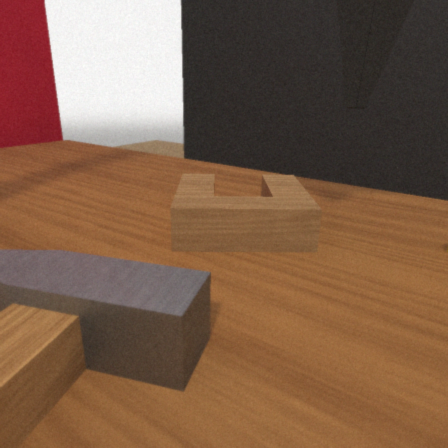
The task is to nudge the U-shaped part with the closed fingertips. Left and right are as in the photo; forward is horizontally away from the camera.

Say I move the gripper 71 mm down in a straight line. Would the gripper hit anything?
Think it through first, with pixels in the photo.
Path of the gripper's tip: (355, 106) to (341, 210)
Height above the table: 90 mm to 19 mm
Nothing is in the way.
Answer: No
